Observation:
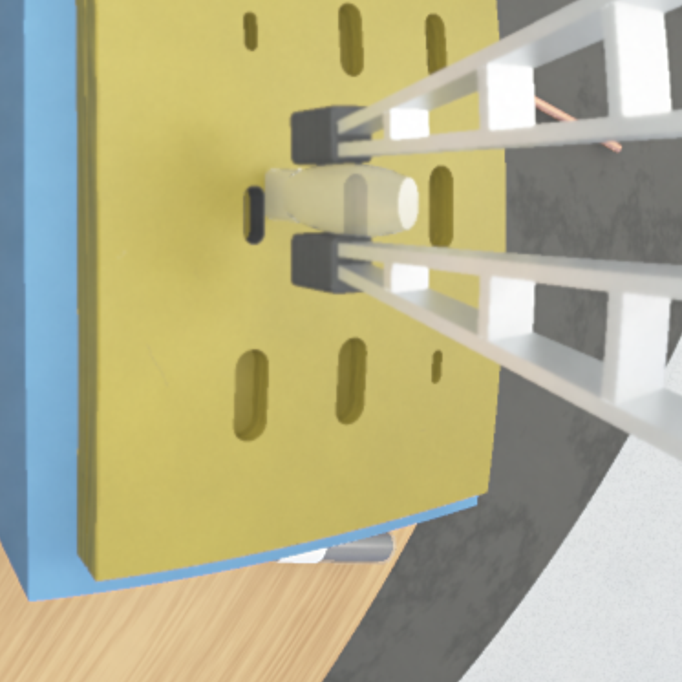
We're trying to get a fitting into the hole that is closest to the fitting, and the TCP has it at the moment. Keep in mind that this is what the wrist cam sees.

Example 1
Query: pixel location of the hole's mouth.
(254, 215)
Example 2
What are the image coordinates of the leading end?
(271, 194)
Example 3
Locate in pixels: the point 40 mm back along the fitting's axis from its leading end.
(400, 203)
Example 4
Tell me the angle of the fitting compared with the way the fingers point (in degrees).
2 degrees
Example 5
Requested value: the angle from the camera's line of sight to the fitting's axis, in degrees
32 degrees
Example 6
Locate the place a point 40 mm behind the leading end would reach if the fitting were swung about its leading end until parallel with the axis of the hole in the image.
(395, 195)
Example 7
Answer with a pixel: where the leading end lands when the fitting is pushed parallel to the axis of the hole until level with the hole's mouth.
(269, 194)
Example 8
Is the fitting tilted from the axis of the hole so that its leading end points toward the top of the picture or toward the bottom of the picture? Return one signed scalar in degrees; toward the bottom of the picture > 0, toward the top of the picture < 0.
-2
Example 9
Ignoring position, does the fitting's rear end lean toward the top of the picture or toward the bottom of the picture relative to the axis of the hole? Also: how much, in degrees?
Down, 2 degrees
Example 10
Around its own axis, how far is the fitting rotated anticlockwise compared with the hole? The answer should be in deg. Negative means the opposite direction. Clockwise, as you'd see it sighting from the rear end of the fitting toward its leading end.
0
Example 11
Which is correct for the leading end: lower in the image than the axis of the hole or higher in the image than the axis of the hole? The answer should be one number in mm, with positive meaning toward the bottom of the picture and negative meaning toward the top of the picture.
-4.3
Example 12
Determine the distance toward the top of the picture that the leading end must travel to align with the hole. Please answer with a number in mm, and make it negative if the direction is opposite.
-4.3
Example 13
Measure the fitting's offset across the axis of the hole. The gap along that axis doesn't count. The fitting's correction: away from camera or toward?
Toward the camera.
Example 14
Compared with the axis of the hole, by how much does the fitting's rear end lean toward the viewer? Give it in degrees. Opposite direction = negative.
-2
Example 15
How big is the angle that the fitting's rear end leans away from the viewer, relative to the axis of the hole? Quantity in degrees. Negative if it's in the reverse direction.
2
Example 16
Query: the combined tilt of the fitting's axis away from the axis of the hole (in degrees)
2 degrees
